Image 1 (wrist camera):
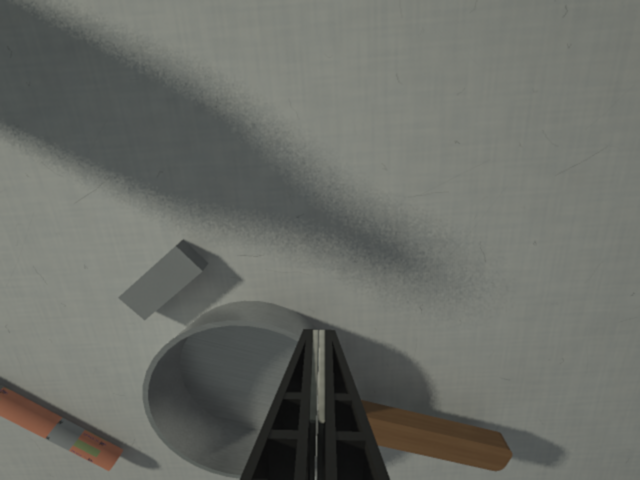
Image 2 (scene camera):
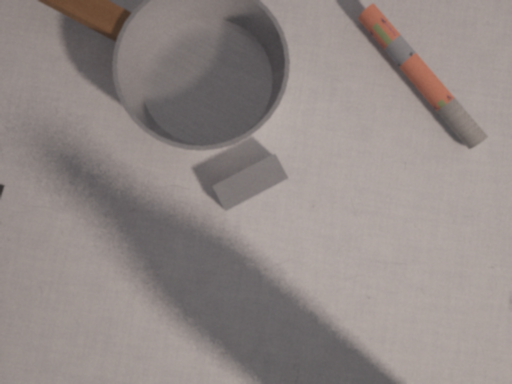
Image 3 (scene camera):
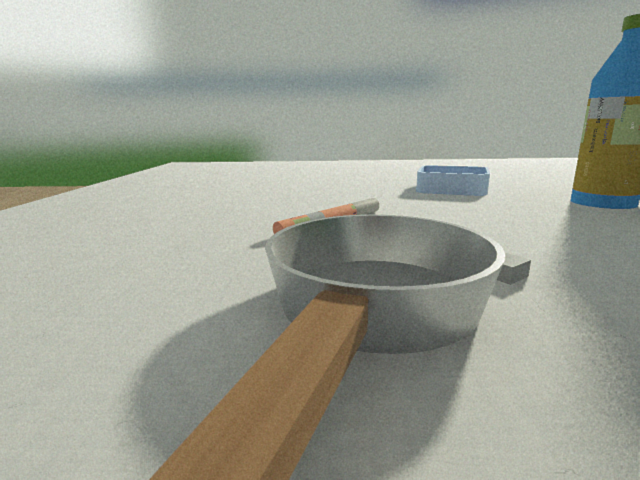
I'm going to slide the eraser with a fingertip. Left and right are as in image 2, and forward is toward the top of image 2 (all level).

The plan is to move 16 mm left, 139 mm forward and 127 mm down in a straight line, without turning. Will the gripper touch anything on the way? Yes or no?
Yes
